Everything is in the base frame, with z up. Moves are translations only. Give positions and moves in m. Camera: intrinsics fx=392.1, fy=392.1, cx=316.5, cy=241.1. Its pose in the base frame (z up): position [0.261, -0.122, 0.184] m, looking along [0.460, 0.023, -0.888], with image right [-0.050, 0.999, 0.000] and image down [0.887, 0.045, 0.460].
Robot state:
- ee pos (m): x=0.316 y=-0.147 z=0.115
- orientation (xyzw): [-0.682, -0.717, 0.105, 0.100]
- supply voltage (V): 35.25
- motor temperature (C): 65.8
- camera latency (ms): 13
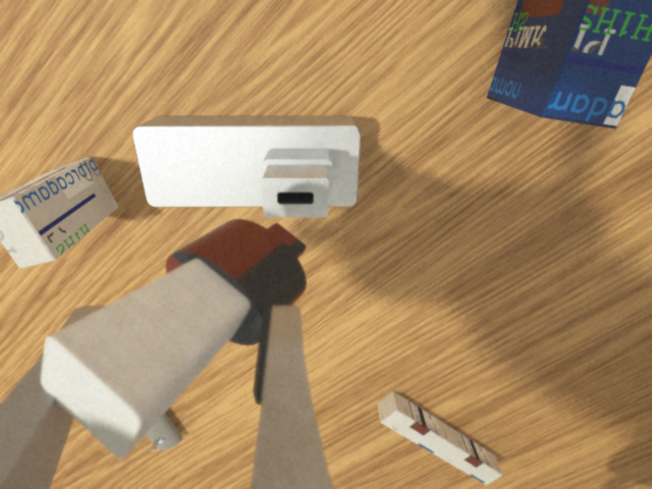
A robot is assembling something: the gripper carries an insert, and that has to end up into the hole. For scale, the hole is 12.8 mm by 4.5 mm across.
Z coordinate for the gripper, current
0.115
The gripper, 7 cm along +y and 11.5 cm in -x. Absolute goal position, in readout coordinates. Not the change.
x=0.201 y=-0.077 z=0.115
